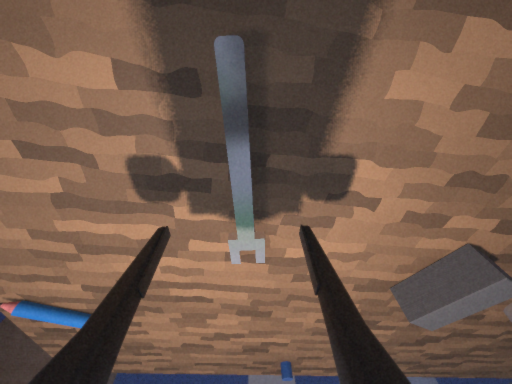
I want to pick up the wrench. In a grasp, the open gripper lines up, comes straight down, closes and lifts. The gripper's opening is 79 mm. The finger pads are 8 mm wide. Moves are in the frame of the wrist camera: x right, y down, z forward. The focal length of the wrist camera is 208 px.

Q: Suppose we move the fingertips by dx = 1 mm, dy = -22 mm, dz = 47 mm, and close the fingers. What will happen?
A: It's held firmly, and lifts cleanly.

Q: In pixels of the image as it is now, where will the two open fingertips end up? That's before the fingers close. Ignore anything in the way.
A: [194, 193] and [288, 193]

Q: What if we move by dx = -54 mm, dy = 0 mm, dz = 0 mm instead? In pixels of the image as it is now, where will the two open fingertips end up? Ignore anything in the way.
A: [79, 230] and [211, 229]

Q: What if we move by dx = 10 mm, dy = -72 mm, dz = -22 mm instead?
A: [172, 93] and [328, 94]
